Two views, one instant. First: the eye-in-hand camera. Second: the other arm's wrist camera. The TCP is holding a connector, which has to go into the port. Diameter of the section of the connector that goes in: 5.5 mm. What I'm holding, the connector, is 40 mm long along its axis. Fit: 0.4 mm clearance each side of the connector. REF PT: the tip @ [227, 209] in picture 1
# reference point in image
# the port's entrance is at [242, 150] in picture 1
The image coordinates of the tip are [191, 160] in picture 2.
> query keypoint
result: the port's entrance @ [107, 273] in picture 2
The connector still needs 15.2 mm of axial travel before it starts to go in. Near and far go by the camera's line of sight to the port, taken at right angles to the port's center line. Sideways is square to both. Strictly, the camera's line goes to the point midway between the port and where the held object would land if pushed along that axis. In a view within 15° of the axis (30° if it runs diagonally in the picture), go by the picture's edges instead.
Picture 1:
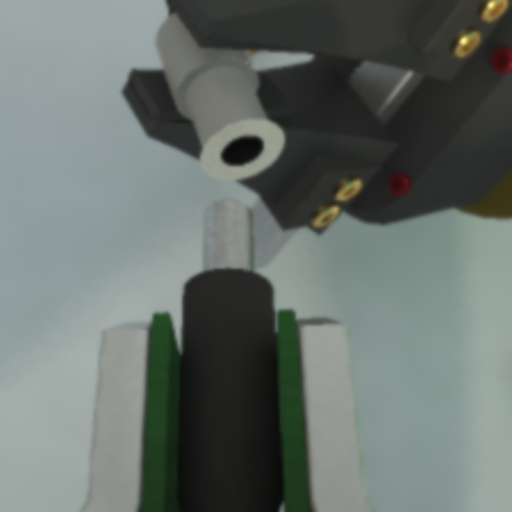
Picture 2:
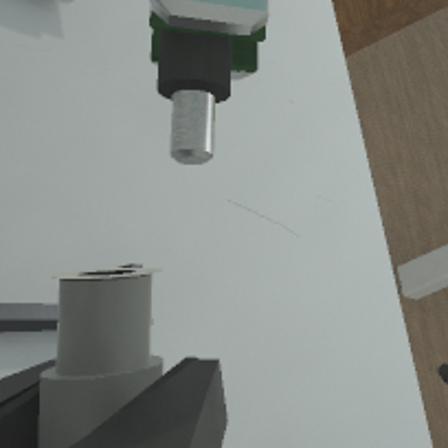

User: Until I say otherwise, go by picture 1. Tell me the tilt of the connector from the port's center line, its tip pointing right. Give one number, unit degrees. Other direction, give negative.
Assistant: 16
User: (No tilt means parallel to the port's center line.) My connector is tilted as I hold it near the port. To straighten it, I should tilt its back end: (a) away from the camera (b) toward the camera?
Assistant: a
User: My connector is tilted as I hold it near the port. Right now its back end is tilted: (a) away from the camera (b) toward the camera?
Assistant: b
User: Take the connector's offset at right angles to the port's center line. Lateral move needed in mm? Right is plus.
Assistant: 4.4 mm
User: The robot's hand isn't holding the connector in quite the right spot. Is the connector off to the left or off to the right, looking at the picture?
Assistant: It's off to the left.
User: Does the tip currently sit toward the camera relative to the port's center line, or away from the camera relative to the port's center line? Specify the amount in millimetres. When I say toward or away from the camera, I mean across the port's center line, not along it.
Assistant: Toward, 10.2 mm
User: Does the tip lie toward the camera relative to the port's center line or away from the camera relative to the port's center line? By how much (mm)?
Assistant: Toward, 10.2 mm
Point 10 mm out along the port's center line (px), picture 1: [266, 206]
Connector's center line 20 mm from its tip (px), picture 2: [196, 39]
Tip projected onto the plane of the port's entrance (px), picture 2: [189, 264]
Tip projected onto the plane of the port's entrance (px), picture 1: [192, 116]
